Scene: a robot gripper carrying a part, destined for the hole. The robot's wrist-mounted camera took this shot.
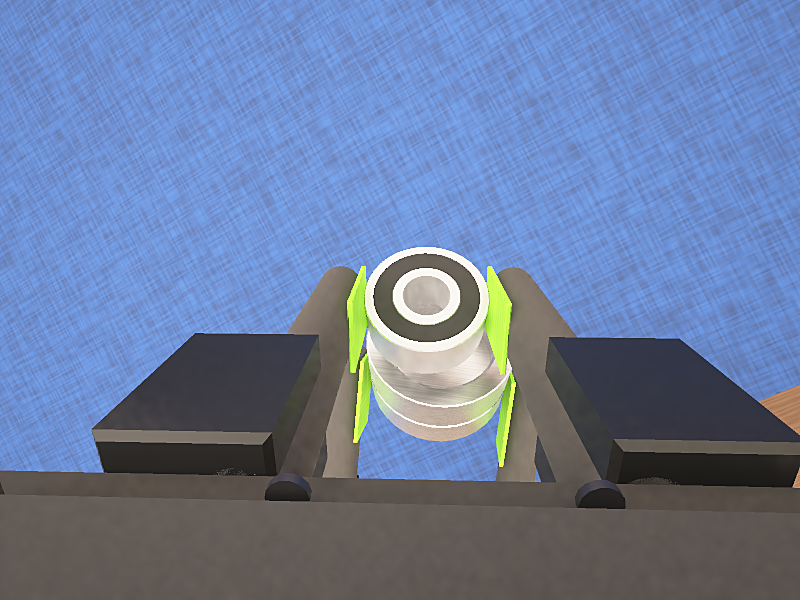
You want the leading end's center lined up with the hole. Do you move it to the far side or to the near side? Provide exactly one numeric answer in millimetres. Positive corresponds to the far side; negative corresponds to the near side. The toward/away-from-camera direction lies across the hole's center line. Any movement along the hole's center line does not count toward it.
2.8
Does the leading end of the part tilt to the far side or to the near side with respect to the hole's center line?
Far side
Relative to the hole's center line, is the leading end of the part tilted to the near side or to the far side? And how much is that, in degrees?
Far side, 4°
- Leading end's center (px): [425, 320]
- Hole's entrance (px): [440, 336]
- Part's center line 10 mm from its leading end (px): [426, 303]
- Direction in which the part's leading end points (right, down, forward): [0.03, 0.55, 0.84]
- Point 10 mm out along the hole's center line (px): [442, 320]
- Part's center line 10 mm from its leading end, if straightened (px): [426, 301]
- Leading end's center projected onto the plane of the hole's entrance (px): [424, 342]
